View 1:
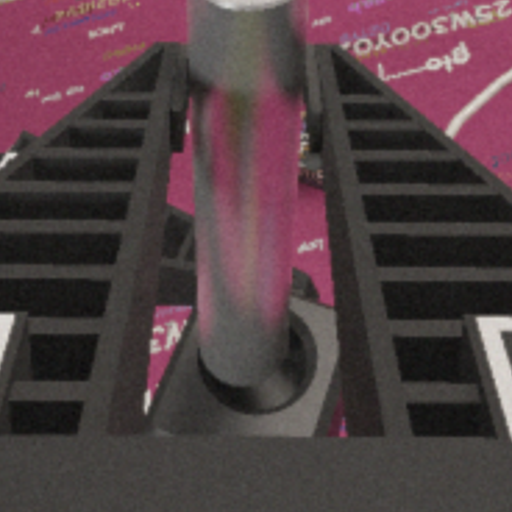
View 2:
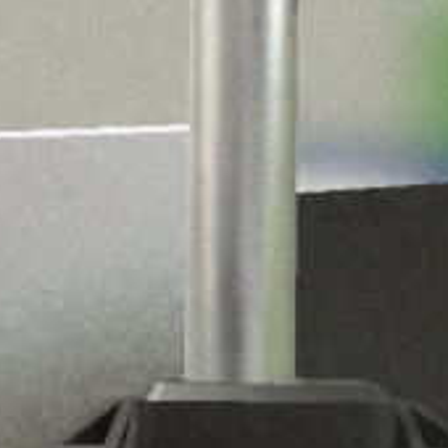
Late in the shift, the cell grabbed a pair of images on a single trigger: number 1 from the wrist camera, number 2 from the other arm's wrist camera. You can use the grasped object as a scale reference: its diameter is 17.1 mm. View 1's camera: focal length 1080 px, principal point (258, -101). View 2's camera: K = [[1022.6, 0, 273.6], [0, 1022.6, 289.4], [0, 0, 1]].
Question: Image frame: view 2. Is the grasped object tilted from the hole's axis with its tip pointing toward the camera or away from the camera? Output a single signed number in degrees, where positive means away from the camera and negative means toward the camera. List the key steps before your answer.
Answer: Tip at (239, 380)
50 mm back along its center line: (243, 61)
If it were straight, that would be at (243, 61)
The difference has a component of 0.0 px toward the camera
At about 1.77 px/mm, that's 0.0 / 1.77 = 0.0 mm
Its back end leans asin(0.0 / 50) = 0° that way
Answer: 0
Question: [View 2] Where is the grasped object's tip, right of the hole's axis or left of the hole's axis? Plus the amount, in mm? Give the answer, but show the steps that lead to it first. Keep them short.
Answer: Tip at (239, 380), hole at (247, 381)
Gap along the axis ≈ 0.1 mm
Pushed straight in, it lands at (239, 381)
Its miss has a component of 8.8 px left
Scale that way ≈ 6.41 px/mm
Offset = 8.8 / 6.41 = 1.4 mm
Answer: left, 1.4 mm
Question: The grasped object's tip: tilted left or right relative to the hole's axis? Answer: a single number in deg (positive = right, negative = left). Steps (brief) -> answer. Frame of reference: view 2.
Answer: Tip at (239, 380)
50 mm back along its center line: (243, 61)
If it were straight, that would be at (243, 61)
The difference has a component of 0.0 px left
At about 6.37 px/mm, that's 0.0 / 6.37 = 0.0 mm
Its back end leans asin(0.0 / 50) = 0° that way
Answer: 0
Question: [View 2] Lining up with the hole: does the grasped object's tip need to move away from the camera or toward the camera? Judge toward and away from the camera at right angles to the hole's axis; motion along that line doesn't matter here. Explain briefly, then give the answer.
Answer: View 2: tip at (239, 380), hole at (247, 381)
View 1: tip at (243, 342), hole at (257, 354)
Let g be the gap along the axis, d the offset away from view 2's camera, and s the offset to the right in view 2
s ≈ -1.4 mm
In view 2 it looks 0.0 mm out along the axis: 1.0 g + 0.03 d = 0.0
In view 1 it looks -2.8 mm across the axis (right is positive): 0.96 d - 0.3 s = -2.8
Solving: g = 0.1 mm, d = -3.4 mm
Answer: away
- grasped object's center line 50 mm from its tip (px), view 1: (245, 187)
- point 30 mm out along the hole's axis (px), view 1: (260, 268)
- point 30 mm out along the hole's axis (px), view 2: (250, 192)
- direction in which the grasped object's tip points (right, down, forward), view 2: [-0.01, 1.00, -0.05]
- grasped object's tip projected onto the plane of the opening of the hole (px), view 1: (243, 343)
